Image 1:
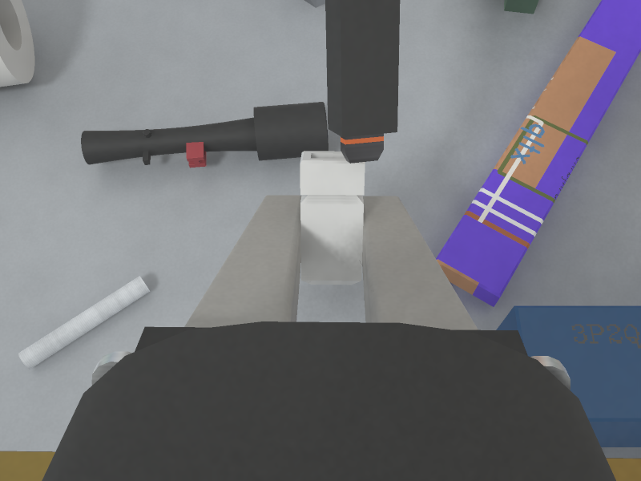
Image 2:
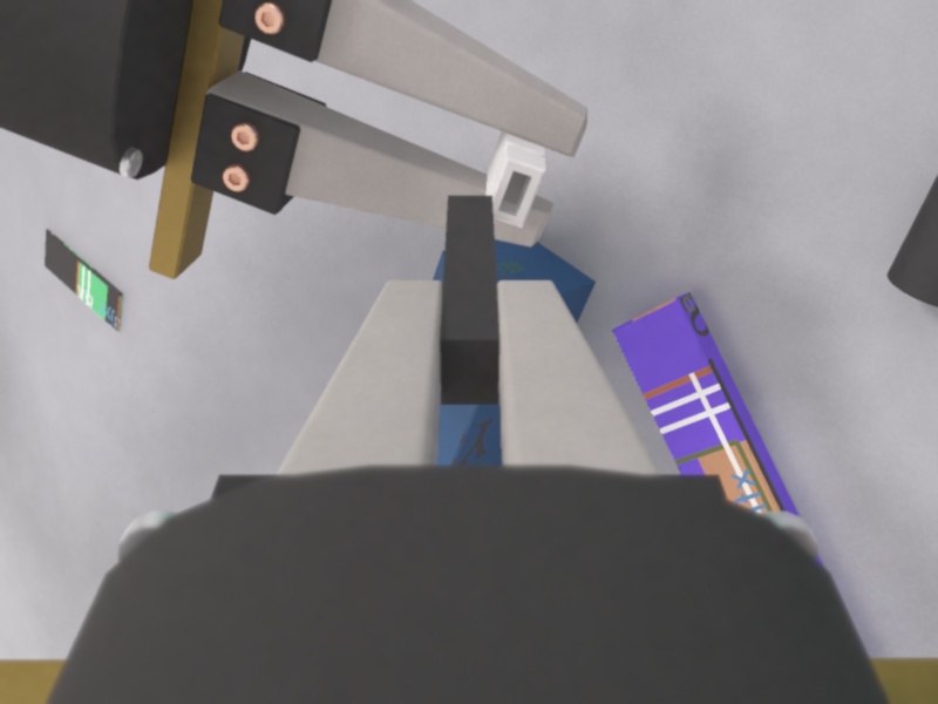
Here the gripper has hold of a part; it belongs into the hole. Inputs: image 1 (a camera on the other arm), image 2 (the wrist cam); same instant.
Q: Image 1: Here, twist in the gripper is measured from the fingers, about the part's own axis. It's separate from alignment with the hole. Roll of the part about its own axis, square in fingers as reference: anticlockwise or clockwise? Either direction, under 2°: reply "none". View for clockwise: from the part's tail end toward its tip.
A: none

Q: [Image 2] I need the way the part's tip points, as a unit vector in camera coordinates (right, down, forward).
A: [-0.01, -0.52, 0.85]

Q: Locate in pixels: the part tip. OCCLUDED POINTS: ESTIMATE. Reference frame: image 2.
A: (470, 210)

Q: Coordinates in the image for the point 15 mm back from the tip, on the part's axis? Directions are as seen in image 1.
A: (362, 65)

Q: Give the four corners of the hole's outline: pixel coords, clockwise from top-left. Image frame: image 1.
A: (311, 153), (353, 153), (354, 158), (310, 158)

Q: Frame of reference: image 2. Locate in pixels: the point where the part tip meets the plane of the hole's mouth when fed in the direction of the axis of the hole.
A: (470, 207)

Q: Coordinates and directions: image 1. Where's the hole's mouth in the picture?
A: (332, 155)

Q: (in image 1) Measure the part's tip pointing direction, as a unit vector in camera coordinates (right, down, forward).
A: [0.02, 0.93, 0.36]

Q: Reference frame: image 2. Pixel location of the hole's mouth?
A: (514, 193)

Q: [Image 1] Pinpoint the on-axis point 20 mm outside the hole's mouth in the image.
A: (333, 33)

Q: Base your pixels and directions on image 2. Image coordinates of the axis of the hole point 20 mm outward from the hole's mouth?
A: (515, 247)

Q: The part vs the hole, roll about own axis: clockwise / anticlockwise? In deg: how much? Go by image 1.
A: 18.6° anticlockwise

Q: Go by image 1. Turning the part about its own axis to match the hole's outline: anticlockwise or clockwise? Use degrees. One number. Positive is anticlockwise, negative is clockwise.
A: -18.6

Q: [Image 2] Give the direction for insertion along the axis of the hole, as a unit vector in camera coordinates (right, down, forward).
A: [0.03, -0.54, 0.84]

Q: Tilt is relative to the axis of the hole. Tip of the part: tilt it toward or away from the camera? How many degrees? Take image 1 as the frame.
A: Away, 1.8°

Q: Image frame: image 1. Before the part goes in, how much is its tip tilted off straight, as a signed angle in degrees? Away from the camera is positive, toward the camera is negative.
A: -1.8°

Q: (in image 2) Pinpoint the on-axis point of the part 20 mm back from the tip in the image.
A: (470, 264)

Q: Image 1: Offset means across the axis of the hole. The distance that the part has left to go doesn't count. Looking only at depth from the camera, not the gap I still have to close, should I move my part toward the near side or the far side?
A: Toward the far side.

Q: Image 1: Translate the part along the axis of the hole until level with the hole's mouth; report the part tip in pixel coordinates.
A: (362, 166)

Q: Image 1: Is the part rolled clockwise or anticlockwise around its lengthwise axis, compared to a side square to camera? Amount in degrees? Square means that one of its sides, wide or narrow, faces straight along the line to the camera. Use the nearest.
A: 21.0° anticlockwise

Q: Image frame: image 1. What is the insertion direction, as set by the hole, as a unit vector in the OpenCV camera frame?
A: [-0.01, 0.92, 0.39]

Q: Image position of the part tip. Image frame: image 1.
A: (362, 160)

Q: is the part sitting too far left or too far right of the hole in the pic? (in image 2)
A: too far left
